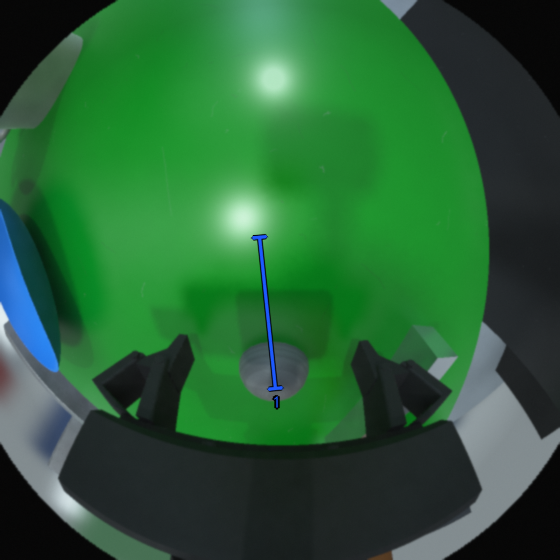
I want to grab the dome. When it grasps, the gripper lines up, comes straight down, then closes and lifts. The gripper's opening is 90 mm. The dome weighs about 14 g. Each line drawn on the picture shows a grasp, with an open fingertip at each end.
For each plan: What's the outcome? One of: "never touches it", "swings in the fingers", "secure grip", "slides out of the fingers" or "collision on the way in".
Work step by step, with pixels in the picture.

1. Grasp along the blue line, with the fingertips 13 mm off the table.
Open fingertips: [259, 237] and [275, 388]
Way in: a finger hits the dome at [273, 399].
Answer: collision on the way in
